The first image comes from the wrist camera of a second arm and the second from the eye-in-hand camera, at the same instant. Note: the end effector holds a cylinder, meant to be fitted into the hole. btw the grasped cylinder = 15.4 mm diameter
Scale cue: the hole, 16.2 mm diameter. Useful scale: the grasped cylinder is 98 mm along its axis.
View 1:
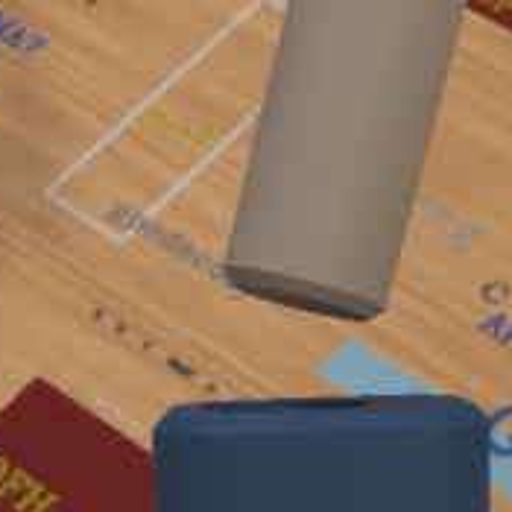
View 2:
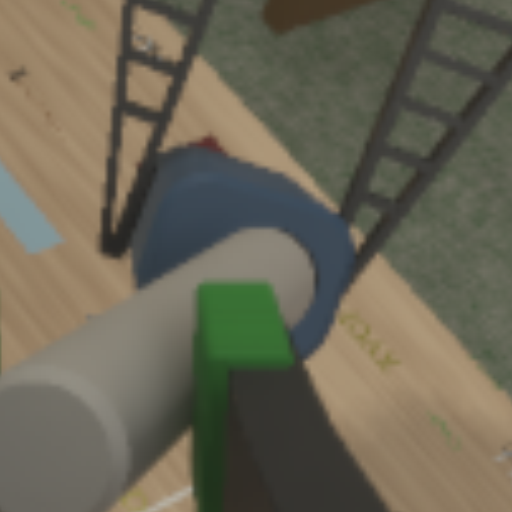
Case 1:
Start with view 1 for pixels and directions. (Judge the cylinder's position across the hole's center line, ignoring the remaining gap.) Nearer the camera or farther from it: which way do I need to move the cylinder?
Farther from it.
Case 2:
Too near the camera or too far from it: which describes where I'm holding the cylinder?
Too near the camera.
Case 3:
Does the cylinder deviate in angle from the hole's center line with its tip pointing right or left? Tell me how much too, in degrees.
left, 16°
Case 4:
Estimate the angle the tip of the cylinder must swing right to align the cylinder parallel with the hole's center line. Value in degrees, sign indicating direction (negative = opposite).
16
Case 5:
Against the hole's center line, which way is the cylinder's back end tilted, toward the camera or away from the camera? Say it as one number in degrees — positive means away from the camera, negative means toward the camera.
6
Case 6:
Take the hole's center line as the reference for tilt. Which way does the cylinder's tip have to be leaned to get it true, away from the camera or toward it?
Away
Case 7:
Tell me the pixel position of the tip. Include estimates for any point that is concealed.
(300, 303)
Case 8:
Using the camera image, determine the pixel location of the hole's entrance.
(284, 405)
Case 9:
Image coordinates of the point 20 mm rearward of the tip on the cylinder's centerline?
(356, 81)
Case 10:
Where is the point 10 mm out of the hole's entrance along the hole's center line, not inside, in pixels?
(281, 295)
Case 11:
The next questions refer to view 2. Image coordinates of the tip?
(262, 279)
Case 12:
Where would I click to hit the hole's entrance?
(264, 280)
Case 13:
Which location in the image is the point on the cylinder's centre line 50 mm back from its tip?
(177, 346)
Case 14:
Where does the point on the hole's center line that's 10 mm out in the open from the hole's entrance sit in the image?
(271, 291)
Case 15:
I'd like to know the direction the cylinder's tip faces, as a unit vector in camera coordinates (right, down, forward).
[0.29, -0.19, 0.94]
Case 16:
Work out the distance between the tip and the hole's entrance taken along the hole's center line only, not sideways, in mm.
9 mm
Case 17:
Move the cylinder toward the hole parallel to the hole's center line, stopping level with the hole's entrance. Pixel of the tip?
(256, 269)
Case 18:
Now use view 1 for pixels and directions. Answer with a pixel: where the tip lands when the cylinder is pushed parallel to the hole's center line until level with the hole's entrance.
(302, 405)
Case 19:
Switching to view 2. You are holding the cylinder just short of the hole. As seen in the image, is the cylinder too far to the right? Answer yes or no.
No
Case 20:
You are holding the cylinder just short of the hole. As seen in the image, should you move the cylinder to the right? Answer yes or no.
Yes
